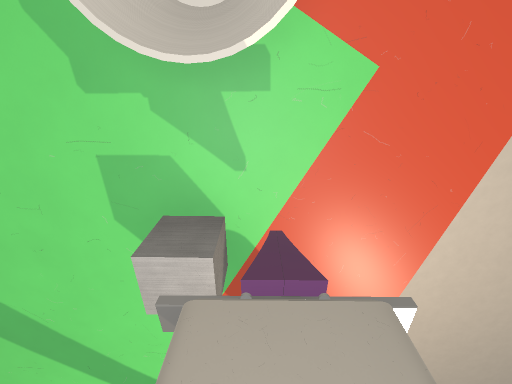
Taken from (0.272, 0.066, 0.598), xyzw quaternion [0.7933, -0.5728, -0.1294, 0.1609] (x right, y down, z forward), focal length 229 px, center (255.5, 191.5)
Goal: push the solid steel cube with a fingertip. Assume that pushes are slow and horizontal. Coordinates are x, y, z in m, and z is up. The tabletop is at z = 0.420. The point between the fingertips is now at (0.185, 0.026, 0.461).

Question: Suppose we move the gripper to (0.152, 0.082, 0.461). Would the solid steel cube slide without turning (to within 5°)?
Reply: No.

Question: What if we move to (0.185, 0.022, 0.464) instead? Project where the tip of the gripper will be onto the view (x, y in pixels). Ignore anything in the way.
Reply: (280, 239)

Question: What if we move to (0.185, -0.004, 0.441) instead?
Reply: (309, 232)

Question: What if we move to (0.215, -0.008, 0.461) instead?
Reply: (337, 214)

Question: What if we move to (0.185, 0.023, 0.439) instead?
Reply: (276, 221)

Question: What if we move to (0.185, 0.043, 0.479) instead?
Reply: (251, 245)

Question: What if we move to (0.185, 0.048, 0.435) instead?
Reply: (247, 210)
